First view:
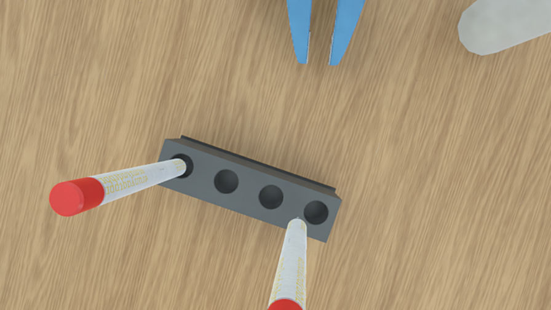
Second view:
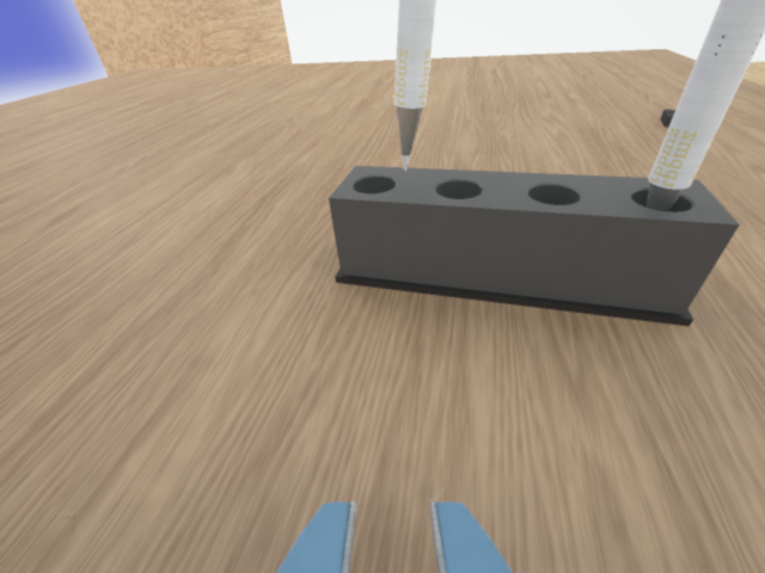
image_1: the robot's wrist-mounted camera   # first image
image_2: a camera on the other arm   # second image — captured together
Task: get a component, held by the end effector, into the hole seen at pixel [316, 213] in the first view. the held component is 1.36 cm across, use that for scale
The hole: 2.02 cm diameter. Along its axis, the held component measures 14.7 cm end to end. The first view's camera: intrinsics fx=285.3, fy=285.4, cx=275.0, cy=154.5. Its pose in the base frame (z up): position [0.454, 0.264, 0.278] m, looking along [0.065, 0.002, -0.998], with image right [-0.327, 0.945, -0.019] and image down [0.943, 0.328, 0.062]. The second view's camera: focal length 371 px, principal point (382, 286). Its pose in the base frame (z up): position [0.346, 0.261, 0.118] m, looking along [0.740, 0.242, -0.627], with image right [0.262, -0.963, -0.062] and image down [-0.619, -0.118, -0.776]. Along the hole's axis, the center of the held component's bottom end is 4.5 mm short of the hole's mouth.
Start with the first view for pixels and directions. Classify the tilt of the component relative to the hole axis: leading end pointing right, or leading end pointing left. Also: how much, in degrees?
Right, 5°
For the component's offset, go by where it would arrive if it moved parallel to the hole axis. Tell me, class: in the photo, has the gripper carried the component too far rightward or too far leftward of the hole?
It has carried it too far leftward.
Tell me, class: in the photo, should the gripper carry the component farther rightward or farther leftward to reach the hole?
It should carry it farther rightward.
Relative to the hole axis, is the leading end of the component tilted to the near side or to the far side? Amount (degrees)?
Far side, 3°
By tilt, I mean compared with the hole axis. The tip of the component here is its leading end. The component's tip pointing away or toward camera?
away
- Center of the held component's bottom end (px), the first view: (298, 217)
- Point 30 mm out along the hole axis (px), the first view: (321, 224)
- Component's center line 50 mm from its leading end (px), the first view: (295, 238)
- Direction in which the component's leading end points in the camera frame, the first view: [0.11, -0.04, 0.99]
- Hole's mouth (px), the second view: (374, 183)
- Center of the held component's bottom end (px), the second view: (405, 169)
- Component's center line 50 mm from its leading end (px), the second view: (414, 42)
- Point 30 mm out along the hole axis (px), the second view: (368, 115)
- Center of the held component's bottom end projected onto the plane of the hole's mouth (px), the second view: (405, 178)
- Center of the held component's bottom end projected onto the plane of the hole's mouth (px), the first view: (297, 216)
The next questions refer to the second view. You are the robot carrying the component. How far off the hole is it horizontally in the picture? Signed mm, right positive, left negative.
+14.7 mm
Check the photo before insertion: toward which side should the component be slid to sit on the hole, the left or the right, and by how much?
The left, 14.7 mm
